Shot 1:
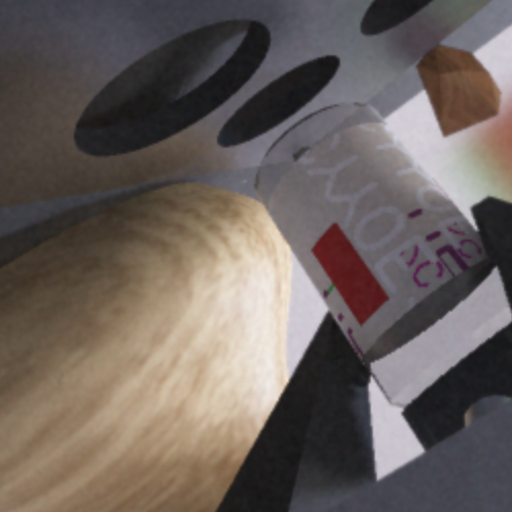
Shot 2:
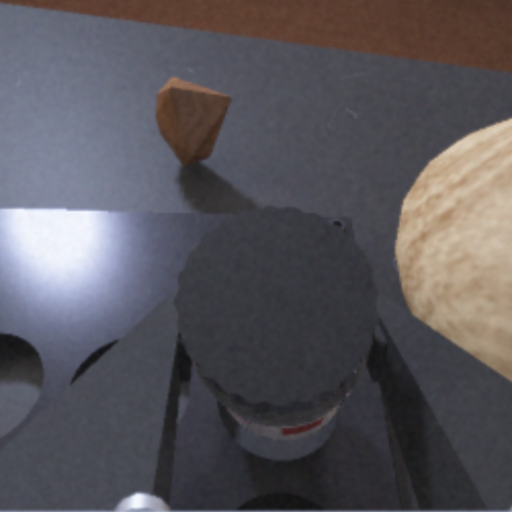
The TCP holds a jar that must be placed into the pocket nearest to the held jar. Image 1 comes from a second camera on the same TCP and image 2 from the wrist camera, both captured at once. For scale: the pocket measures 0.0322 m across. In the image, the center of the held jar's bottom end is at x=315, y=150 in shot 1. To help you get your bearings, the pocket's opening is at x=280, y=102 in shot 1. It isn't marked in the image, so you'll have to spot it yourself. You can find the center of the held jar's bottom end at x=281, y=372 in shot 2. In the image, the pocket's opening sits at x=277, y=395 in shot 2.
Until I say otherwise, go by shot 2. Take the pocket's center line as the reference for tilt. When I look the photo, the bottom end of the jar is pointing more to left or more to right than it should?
right
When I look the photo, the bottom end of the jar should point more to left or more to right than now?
left
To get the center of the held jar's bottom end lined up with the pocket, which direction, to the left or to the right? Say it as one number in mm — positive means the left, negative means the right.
0.0
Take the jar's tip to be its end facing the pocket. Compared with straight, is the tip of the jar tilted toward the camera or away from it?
The tip is tilted 19° away from the camera.
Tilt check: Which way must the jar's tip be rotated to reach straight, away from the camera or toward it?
The tip must be rotated 19° toward the camera.
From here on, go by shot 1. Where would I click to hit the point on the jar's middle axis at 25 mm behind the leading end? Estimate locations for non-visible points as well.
x=381, y=240
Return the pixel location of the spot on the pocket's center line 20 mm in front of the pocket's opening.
x=334, y=176
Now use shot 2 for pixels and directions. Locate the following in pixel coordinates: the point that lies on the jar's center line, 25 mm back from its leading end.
x=279, y=351
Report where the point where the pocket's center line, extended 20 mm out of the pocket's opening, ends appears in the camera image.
x=283, y=357
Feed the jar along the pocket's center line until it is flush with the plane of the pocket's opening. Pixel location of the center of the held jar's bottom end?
x=277, y=396
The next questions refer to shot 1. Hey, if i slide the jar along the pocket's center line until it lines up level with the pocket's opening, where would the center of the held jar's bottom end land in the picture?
x=280, y=102
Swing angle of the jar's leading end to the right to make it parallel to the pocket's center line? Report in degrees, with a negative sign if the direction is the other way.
0
